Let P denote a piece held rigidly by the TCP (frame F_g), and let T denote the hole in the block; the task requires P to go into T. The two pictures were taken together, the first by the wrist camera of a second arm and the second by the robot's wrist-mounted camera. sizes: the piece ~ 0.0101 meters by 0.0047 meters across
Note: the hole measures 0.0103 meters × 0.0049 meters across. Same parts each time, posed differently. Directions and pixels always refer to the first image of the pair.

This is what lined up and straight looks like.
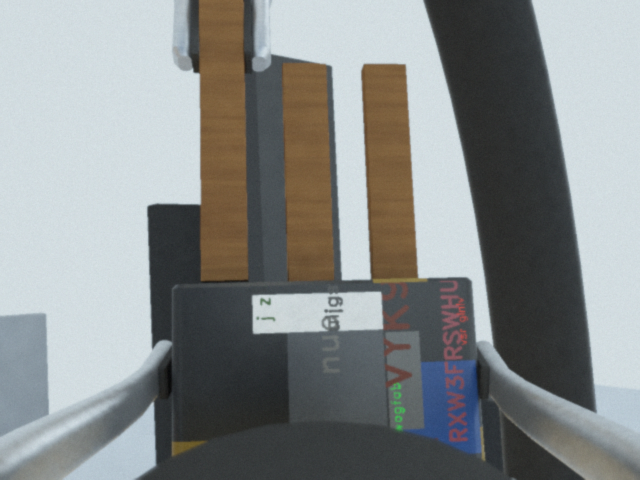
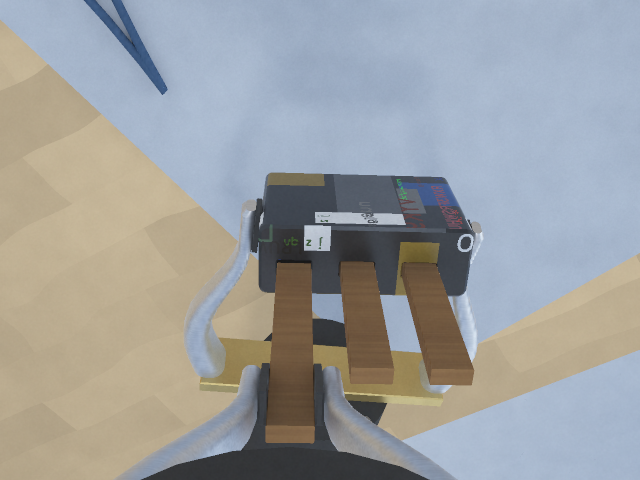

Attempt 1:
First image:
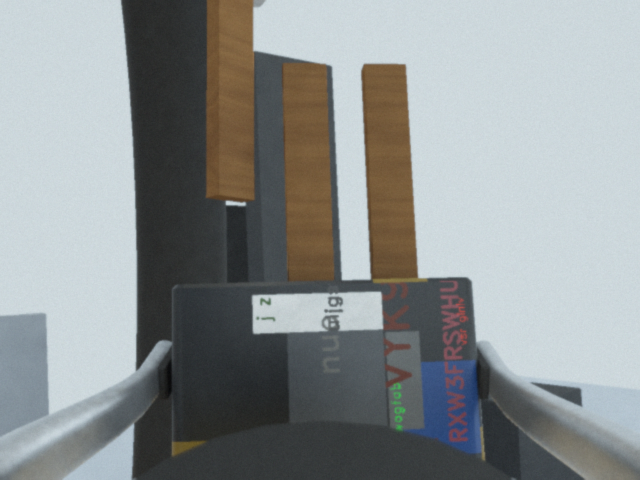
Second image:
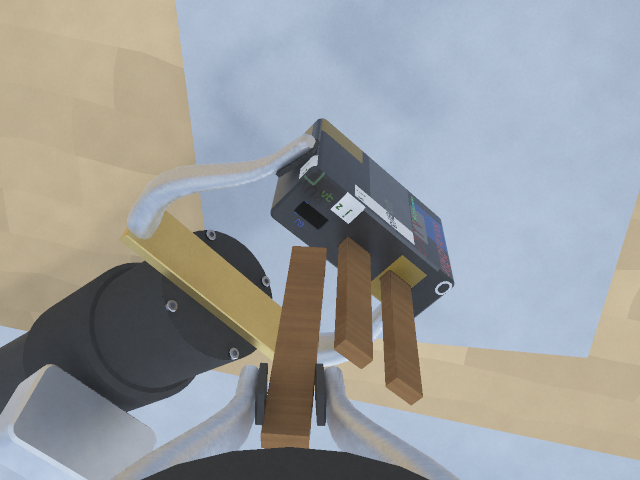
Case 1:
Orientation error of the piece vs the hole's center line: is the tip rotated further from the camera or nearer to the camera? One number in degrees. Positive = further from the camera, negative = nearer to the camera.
2
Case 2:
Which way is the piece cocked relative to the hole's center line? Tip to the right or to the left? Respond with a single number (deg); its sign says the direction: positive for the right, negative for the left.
-1
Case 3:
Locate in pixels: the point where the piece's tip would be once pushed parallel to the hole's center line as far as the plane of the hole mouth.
(231, 286)
